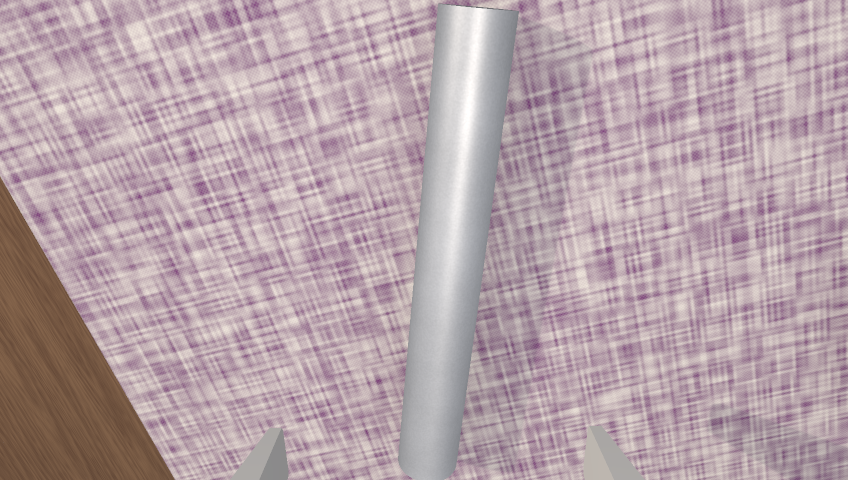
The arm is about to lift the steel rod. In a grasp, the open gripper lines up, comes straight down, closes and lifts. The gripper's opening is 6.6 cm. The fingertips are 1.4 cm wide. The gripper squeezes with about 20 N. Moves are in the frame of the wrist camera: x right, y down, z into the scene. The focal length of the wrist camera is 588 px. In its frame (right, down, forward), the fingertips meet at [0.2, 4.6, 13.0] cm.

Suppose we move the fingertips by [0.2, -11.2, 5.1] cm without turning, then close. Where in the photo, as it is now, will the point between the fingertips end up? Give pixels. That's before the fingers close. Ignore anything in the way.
[440, 24]

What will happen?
It swings in the fingers, since they grip too far from its center of mass.

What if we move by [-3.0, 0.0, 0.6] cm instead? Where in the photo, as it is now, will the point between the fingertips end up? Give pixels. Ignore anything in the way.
[304, 439]

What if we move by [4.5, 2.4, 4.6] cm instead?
[583, 476]

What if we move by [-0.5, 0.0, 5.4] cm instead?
[416, 385]
